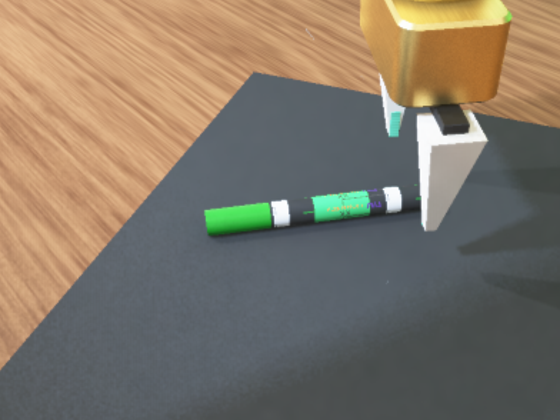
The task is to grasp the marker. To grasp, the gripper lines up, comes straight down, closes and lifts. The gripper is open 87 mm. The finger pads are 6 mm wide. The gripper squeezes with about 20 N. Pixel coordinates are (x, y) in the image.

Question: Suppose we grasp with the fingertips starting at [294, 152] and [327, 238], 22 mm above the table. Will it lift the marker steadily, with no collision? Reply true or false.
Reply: false
